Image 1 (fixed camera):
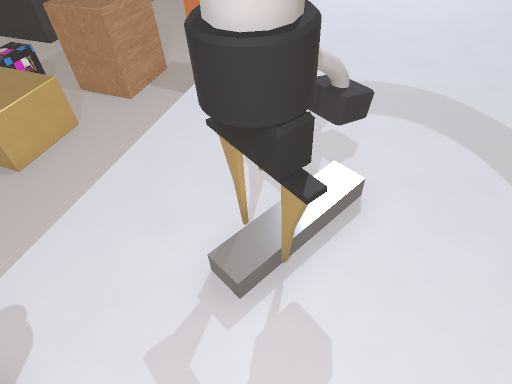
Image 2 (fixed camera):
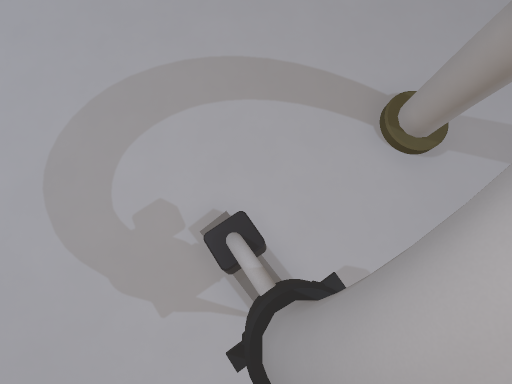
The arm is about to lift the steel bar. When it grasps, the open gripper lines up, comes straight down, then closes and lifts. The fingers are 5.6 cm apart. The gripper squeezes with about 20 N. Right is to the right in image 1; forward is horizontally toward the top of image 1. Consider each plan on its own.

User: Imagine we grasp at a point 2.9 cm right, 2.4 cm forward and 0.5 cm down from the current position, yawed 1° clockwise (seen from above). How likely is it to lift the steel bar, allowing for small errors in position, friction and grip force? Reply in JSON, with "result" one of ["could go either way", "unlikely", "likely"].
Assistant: {"result": "likely"}

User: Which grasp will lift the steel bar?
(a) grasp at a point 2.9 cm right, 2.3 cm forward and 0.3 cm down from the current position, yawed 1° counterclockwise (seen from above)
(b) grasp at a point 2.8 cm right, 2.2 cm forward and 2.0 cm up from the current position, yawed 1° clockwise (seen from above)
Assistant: (a)
